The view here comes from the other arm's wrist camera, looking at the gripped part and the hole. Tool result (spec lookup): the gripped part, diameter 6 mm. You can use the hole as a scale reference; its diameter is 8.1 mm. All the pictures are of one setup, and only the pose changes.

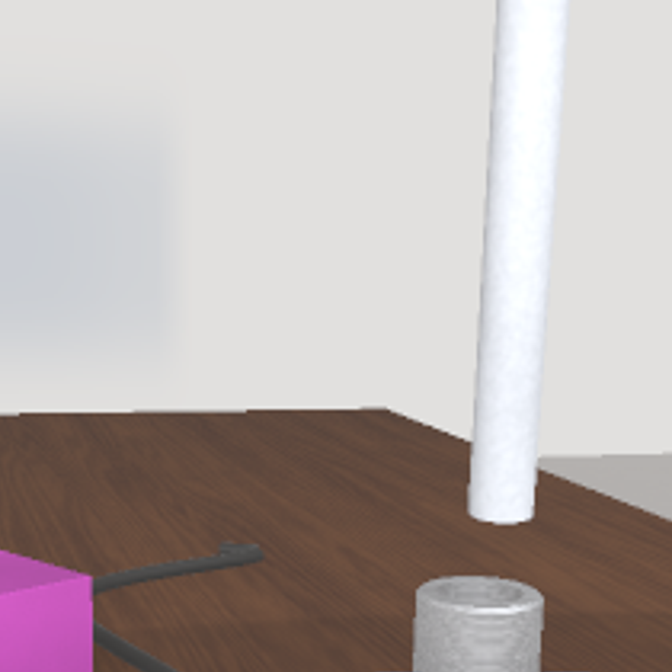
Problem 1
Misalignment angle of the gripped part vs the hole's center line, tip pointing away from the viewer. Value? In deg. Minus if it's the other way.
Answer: 5.6
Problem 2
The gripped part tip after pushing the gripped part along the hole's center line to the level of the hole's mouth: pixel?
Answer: (495, 590)

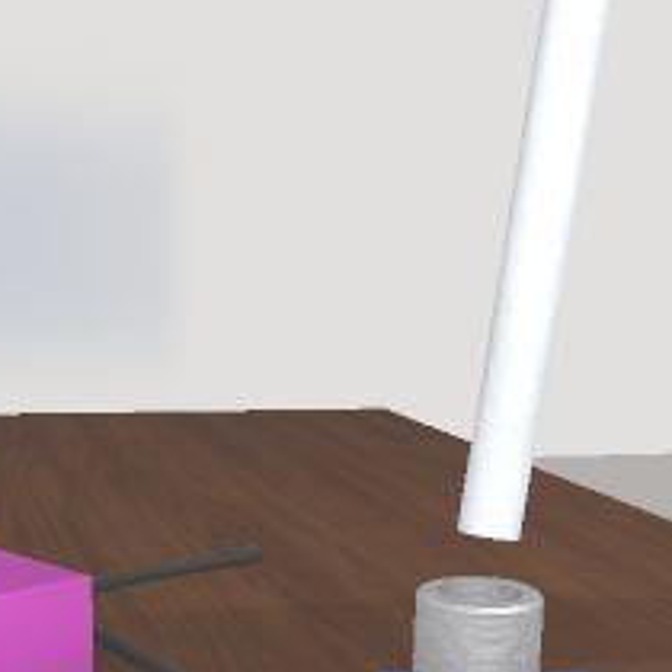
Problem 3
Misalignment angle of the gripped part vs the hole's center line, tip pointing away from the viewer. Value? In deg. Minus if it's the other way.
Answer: -6.3
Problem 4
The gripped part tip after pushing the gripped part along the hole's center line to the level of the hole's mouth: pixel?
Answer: (485, 580)

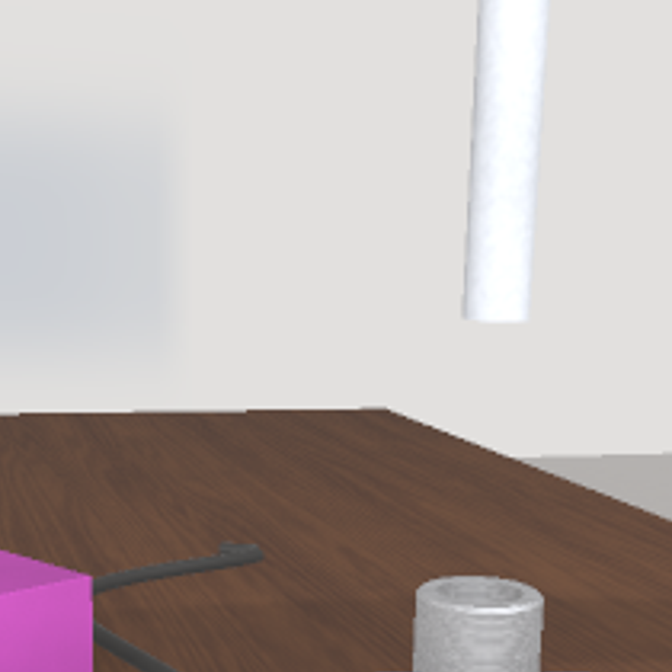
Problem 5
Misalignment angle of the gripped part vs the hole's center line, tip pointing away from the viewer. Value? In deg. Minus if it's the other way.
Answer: 0.0
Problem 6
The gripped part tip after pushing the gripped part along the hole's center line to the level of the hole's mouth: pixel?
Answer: (479, 591)

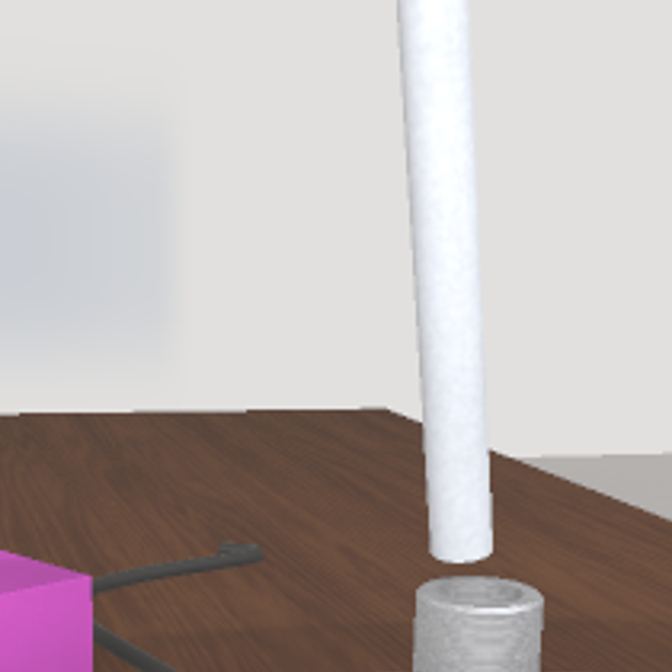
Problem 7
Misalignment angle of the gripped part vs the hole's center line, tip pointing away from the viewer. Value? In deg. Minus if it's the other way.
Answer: 9.8
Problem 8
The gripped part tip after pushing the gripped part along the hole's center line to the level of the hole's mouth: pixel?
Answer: (460, 576)

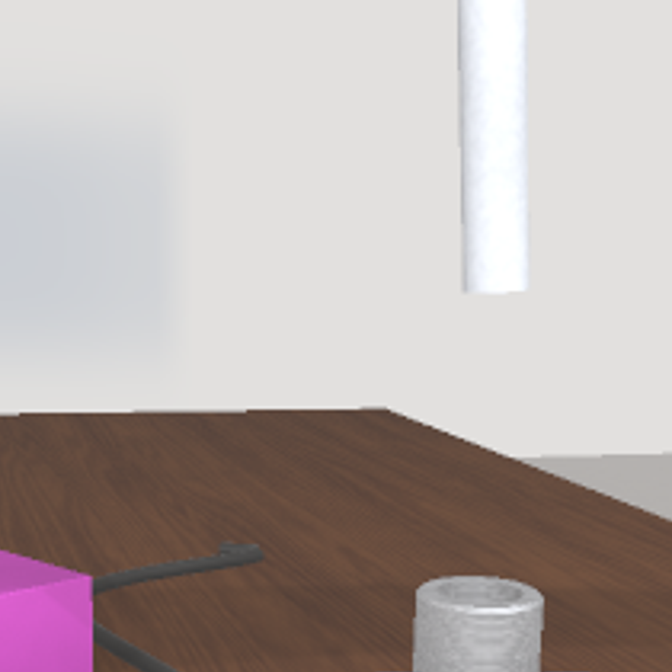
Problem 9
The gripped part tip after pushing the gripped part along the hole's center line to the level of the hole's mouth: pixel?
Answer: (479, 583)

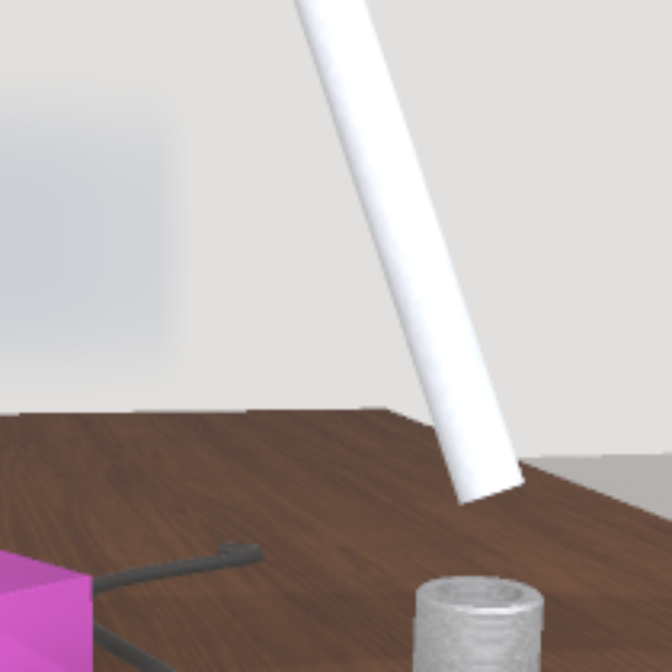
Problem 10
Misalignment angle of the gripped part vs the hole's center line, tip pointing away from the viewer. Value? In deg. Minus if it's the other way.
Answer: -11.9
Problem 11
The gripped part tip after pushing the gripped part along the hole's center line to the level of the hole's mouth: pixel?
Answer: (485, 603)
